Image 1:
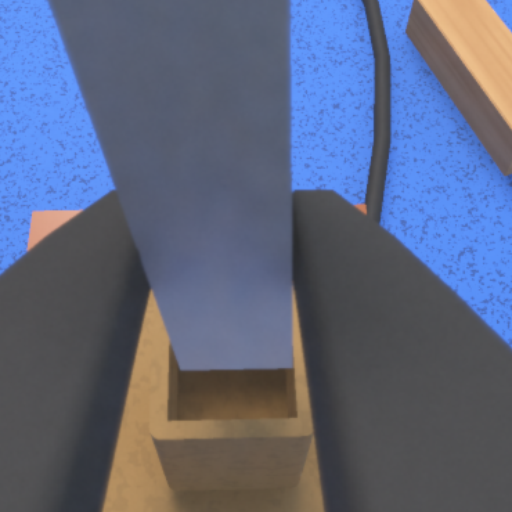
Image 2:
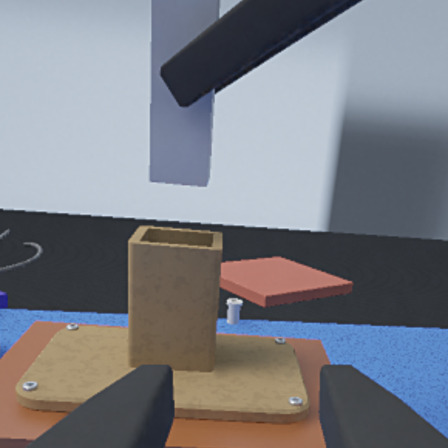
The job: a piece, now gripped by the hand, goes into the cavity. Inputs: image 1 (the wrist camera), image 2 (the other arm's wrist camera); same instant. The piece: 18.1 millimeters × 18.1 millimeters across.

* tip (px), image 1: (236, 317)
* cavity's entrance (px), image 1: (231, 356)
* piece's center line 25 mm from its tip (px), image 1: (225, 247)
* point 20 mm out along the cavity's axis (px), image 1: (230, 314)
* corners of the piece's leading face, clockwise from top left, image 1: (185, 270), (288, 267), (292, 368), (180, 371)
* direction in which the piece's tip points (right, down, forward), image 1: [0.06, 0.55, 0.84]
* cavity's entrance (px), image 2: (178, 237)
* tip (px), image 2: (181, 180)
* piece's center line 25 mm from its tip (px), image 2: (184, 97)
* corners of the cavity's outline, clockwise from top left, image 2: (148, 227), (213, 233), (212, 247), (139, 241)
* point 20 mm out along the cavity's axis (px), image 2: (181, 175)
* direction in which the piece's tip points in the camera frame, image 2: [-0.10, 0.90, 0.43]
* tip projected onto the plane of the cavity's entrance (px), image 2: (178, 236)
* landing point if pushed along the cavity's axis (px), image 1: (236, 356)
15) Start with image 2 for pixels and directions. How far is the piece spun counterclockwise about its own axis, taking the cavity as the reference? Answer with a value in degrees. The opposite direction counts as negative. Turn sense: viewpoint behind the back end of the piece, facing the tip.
-1
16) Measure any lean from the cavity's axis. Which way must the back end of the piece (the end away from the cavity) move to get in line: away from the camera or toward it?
Away from the camera
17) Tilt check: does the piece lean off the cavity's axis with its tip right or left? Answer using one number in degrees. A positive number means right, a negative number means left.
0
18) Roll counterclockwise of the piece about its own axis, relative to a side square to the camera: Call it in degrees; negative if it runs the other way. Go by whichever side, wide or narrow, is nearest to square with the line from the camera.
-5
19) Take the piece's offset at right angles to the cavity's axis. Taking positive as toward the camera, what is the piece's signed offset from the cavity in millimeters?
-1 mm
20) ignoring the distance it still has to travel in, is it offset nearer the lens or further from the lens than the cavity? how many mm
further from the lens, 1 mm
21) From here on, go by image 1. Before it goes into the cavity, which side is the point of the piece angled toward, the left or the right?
It's angled toward the right.
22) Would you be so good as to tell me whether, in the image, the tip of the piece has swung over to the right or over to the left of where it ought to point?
It has swung 3° over to the right.
